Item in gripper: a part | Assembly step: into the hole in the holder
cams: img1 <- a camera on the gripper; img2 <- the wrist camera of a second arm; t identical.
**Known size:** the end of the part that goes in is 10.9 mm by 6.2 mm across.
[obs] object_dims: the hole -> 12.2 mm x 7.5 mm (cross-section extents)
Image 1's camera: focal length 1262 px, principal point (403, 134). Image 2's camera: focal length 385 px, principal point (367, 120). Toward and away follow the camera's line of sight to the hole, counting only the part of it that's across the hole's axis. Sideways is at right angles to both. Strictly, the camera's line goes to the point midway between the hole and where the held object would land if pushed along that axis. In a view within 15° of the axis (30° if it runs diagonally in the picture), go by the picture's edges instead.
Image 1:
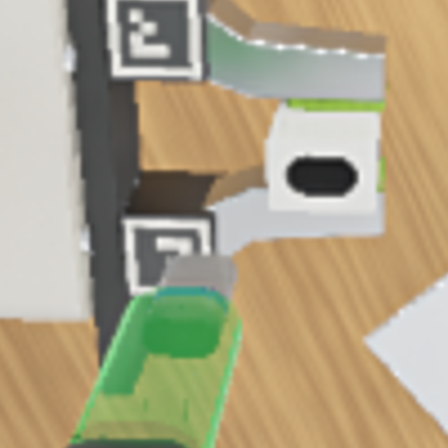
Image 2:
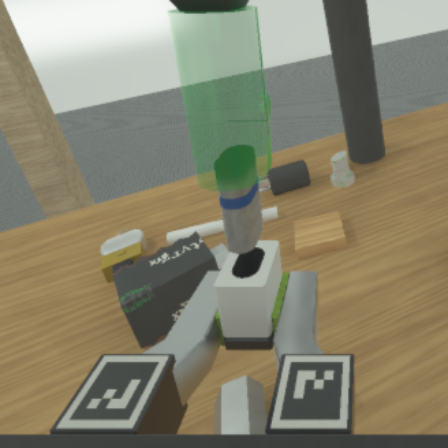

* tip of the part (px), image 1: (202, 270)
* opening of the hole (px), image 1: (321, 176)
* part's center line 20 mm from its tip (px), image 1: (178, 340)
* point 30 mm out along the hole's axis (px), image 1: (304, 264)
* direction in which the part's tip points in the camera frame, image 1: [0.02, -0.39, 0.92]
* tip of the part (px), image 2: (246, 237)
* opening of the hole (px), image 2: (248, 261)
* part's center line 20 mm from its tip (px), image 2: (234, 153)
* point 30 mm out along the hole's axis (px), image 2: (235, 164)
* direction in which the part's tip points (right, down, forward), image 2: [0.00, 0.93, 0.36]
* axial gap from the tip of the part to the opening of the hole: 21.0 mm
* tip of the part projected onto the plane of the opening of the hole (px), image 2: (256, 311)
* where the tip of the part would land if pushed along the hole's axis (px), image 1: (224, 209)
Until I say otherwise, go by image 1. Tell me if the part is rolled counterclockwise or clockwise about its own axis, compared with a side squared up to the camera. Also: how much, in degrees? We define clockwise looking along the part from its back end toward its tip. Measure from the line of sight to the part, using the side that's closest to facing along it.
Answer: 19° counterclockwise
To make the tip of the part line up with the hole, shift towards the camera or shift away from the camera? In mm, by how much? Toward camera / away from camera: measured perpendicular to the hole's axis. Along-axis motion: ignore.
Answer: 10.5 mm towards
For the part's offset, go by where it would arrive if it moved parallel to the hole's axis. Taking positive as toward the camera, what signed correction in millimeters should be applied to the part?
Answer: +10.5 mm
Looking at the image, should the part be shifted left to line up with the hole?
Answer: No
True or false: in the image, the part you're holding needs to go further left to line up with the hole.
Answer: False
